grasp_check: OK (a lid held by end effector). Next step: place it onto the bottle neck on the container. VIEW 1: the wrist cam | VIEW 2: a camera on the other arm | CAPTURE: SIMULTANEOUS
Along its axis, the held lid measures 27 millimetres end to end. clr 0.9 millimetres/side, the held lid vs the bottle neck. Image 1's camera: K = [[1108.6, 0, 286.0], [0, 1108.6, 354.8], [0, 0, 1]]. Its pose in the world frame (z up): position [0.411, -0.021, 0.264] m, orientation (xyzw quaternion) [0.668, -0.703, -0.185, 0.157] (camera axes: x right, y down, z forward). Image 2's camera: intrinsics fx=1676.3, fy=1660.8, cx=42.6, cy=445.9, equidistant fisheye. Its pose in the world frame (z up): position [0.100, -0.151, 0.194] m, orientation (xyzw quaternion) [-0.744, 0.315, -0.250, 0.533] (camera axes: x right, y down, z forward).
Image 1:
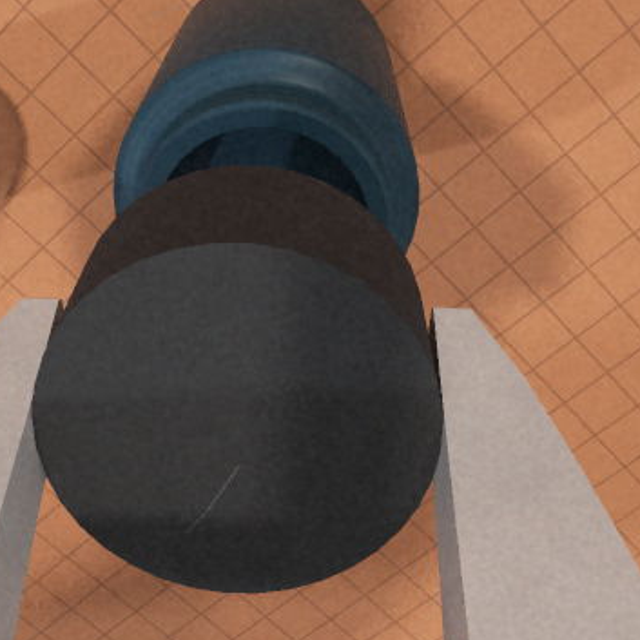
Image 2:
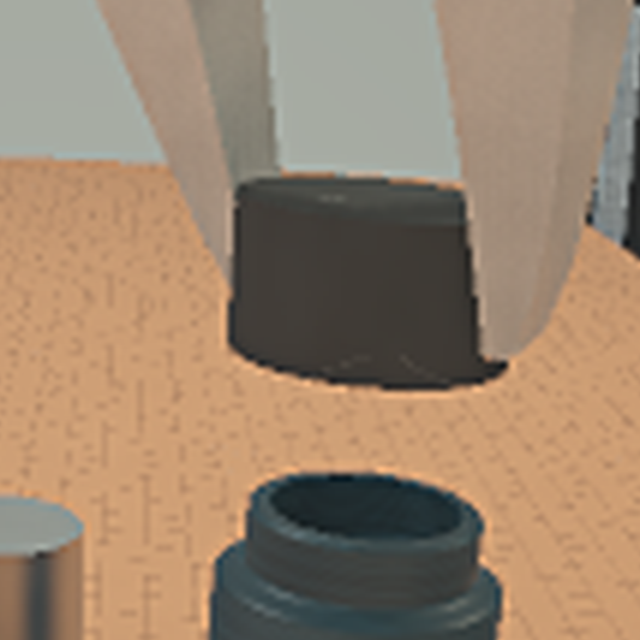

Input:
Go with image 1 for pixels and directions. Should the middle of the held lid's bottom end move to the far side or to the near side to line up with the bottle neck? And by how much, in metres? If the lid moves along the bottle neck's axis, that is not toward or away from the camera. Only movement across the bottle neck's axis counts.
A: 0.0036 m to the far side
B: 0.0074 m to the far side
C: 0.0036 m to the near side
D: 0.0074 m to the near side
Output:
C
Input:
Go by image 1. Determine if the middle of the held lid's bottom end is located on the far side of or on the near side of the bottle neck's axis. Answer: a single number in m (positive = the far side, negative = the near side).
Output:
+0.0036
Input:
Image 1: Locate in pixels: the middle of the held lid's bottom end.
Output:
[249, 331]
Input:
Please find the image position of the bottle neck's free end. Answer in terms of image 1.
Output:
[262, 231]
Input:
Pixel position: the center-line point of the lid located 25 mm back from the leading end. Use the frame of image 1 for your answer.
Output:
[238, 424]
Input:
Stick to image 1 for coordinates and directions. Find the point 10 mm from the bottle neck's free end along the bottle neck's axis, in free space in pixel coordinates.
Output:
[259, 255]
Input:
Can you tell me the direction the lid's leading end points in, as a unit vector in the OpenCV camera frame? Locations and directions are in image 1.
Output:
[0.03, -0.47, 0.88]
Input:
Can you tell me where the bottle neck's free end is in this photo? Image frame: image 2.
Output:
[366, 506]
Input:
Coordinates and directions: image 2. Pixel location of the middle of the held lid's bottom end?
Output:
[367, 352]
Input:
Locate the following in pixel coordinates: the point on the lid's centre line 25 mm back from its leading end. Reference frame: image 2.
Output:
[379, 209]
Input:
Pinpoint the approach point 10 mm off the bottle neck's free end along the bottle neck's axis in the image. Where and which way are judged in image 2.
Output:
[372, 453]
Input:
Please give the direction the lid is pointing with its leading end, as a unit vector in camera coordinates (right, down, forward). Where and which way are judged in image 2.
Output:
[-0.04, 0.95, 0.31]
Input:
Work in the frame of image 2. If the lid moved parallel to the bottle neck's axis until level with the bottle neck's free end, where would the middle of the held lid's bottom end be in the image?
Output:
[352, 510]
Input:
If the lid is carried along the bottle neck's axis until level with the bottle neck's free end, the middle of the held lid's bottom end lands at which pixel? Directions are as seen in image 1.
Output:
[259, 251]
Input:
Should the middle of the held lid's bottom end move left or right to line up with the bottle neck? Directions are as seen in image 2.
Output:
right
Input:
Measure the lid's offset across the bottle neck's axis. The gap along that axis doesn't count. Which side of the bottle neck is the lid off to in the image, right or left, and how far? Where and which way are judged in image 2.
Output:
Left, 2.5 mm
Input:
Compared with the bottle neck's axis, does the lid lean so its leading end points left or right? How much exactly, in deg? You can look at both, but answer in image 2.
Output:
0.0°
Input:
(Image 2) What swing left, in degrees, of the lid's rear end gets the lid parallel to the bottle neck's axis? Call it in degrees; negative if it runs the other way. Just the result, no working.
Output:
0.0
